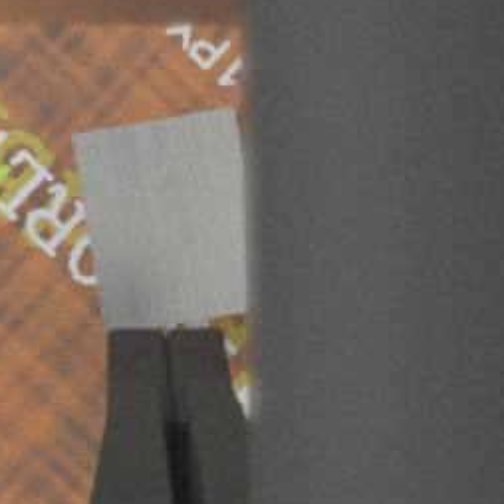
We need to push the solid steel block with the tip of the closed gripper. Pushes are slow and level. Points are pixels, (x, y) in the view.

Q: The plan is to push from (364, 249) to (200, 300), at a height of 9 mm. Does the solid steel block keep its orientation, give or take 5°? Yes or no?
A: No
